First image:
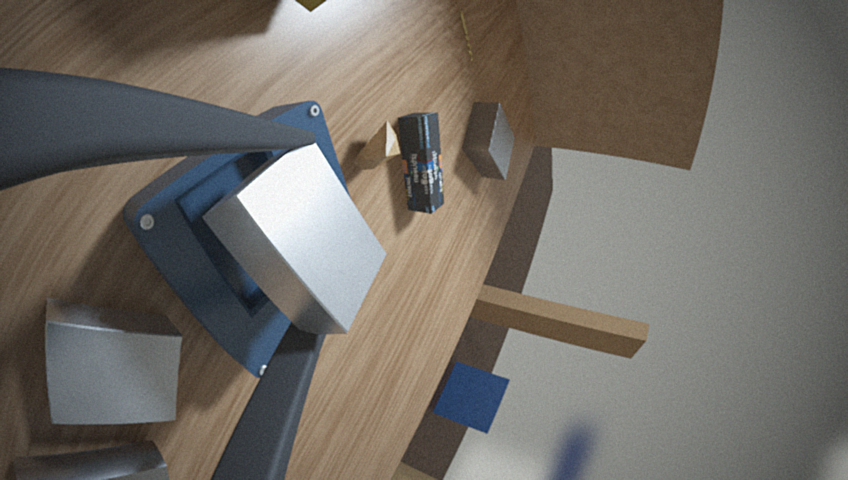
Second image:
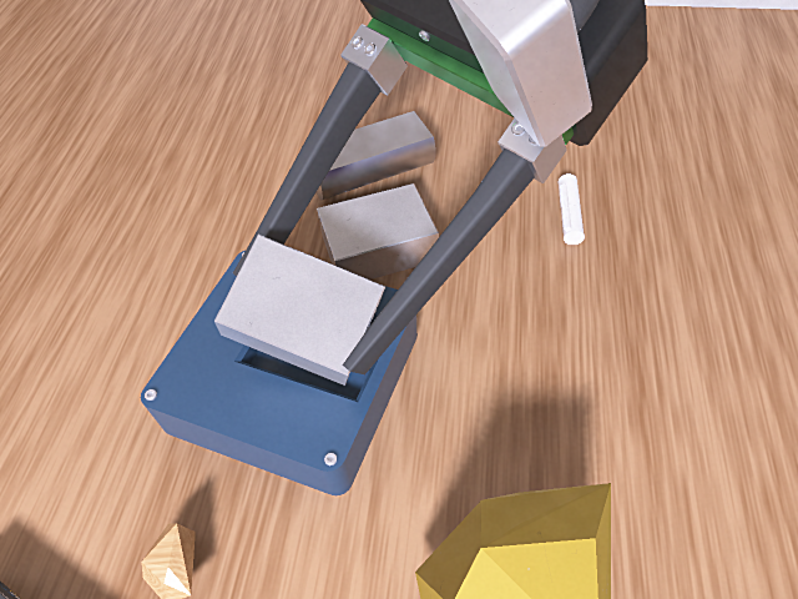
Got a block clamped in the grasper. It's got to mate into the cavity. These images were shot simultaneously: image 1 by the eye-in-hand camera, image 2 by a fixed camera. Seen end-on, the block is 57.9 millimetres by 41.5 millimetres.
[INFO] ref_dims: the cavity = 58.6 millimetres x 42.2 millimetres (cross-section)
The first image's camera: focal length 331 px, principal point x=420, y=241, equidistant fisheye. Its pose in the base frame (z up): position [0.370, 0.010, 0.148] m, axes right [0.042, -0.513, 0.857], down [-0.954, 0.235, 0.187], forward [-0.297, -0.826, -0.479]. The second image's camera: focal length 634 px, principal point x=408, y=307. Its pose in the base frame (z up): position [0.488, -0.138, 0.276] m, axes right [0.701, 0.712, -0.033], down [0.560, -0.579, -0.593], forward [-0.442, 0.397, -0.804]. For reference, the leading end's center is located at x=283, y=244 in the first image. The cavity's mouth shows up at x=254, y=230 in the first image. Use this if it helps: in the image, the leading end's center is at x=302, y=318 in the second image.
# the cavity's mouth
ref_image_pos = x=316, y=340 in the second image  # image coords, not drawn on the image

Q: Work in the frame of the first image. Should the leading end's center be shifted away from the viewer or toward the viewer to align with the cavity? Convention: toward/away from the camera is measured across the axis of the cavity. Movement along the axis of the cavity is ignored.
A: Toward
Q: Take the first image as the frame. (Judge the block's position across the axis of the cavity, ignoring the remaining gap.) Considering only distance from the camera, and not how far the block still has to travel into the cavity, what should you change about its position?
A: Move it closer to the camera
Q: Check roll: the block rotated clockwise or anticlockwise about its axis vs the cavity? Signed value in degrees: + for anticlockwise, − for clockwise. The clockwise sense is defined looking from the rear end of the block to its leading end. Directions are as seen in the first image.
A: 1
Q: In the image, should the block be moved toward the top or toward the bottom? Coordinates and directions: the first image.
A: Top
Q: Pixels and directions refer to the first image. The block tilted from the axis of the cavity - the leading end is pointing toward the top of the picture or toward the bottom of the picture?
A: Down
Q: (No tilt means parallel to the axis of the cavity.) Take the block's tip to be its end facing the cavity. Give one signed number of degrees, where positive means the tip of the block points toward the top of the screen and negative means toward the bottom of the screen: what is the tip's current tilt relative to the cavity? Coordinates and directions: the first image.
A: -22
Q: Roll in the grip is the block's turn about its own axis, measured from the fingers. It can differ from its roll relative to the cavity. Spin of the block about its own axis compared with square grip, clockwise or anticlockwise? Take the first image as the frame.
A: Anticlockwise
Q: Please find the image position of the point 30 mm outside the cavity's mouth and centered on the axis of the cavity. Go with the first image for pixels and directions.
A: x=298, y=245
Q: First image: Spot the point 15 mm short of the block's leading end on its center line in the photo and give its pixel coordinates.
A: x=308, y=236
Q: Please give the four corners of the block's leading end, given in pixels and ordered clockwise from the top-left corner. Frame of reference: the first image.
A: x=203, y=217, x=271, y=159, x=344, y=263, x=303, y=332
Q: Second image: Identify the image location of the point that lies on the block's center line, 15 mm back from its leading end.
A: x=302, y=309
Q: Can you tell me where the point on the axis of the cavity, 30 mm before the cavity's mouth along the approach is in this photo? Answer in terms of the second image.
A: x=306, y=302
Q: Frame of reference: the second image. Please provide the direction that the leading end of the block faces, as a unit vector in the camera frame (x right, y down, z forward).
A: [-0.16, 0.29, 0.95]
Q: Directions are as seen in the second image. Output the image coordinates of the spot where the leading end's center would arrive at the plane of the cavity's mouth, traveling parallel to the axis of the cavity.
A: x=308, y=340
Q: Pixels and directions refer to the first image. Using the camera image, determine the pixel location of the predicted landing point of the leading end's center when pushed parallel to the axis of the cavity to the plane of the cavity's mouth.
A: x=260, y=236
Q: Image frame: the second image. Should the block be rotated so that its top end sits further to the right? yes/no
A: no
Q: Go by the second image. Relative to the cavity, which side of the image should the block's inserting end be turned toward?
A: Right
